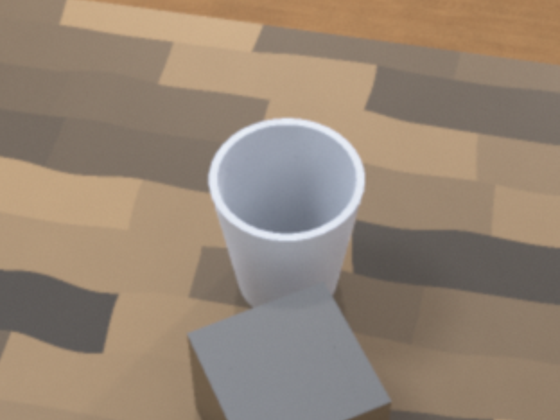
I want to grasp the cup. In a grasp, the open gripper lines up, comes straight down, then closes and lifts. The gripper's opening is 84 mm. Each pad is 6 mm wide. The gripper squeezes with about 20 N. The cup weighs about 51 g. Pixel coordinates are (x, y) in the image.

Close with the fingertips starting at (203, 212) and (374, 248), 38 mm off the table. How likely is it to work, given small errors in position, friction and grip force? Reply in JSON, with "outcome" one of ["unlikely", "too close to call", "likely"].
{"outcome": "likely"}
